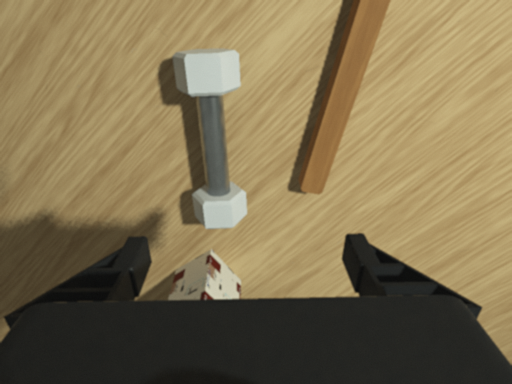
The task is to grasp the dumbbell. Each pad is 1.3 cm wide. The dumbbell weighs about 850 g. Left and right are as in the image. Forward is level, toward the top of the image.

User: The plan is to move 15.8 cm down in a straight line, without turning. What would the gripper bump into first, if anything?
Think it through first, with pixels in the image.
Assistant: Path of the gripper's tip: [247, 248] to [246, 135]
Height above the table: 20.0 cm to 4.2 cm
Nothing is in the way.
Answer: Nothing
